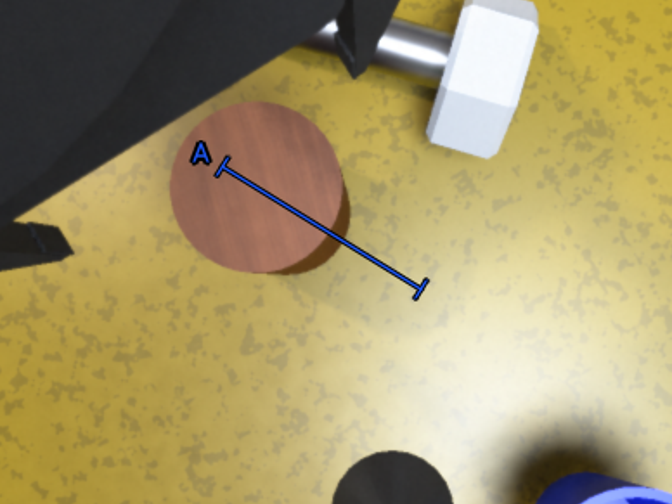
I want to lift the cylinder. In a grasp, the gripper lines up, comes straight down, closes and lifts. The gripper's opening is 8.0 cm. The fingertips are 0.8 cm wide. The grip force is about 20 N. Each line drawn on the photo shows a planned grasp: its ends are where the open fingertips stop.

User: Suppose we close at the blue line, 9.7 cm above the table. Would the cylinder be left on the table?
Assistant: Yes.
